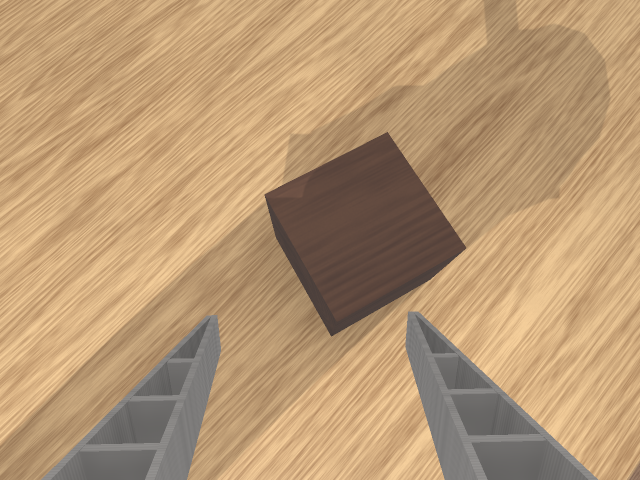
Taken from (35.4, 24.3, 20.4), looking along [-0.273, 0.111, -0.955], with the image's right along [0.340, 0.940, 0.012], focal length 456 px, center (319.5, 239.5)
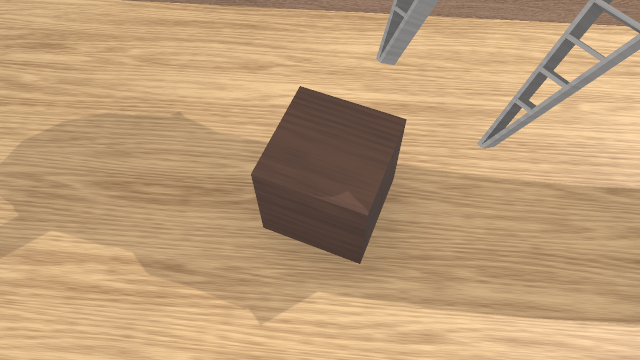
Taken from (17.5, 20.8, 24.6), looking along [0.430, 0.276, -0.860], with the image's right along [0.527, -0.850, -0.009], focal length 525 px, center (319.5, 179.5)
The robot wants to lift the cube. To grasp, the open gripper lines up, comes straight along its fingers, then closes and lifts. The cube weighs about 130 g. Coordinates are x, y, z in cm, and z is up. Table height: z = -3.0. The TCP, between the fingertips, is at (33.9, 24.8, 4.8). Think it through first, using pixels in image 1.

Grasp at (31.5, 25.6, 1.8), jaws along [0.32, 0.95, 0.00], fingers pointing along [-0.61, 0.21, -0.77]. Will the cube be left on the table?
Open fingertips: (236, 277) and (387, 275)
Their height above the table: 4.8 cm
Way in: a finger hits the cube at (394, 288).
Answer: Yes.
